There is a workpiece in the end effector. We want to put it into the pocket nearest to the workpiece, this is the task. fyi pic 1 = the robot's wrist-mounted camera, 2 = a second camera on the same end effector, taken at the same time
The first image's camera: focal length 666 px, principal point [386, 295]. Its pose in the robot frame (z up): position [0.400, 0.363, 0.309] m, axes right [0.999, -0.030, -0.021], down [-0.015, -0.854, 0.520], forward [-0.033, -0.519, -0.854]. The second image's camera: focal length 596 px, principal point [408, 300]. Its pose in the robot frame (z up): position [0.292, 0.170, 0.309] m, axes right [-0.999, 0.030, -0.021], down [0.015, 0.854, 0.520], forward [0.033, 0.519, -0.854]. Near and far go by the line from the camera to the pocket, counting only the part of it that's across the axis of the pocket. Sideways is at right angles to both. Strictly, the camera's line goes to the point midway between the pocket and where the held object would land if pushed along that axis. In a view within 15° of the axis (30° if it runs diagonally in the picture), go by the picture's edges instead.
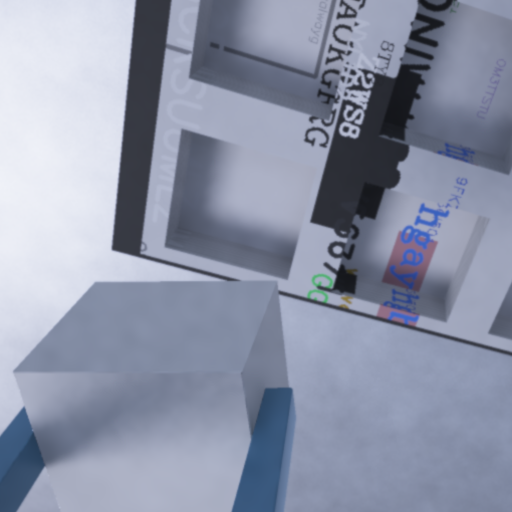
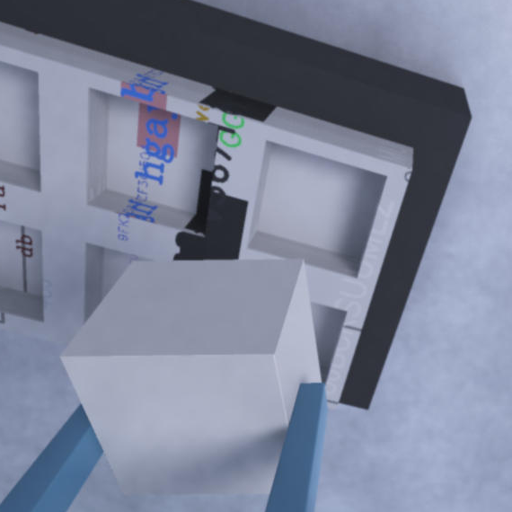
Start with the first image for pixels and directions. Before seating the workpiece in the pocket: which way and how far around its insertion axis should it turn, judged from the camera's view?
clockwise 18°
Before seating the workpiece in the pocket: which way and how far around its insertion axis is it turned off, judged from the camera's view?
counterclockwise 18°
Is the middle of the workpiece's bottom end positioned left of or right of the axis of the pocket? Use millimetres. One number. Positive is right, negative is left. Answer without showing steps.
+8.8
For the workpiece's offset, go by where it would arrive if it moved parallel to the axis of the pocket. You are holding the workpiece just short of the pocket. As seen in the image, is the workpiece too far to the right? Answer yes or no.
Yes
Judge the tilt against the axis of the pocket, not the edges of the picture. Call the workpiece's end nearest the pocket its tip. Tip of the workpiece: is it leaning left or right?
Right.
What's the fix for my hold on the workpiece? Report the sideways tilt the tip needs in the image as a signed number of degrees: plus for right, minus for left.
-2°
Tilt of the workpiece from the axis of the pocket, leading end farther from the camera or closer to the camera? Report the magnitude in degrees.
farther, 3°
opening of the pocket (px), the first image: [237, 209]
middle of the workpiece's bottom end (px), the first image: [200, 357]
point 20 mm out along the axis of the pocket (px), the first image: [225, 232]
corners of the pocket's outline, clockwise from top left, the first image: [181, 128], [317, 168], [287, 280], [164, 247]
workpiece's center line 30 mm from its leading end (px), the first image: [162, 433]
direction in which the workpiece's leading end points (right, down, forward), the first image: [0.03, -0.47, 0.88]
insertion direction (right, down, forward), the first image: [0.02, -0.52, 0.85]
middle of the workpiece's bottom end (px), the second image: [234, 328]
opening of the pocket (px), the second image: [314, 213]
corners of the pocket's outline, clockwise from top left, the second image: [265, 139], [387, 176], [357, 278], [246, 248]
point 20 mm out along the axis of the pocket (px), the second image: [306, 234]
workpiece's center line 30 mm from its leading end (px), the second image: [202, 404]
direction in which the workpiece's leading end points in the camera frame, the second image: [0.01, -0.57, 0.82]
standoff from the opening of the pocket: 87.6 mm
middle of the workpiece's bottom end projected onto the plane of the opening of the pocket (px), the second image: [292, 207]
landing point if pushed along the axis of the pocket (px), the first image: [261, 216]
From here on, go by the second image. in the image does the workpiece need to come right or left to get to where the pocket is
right
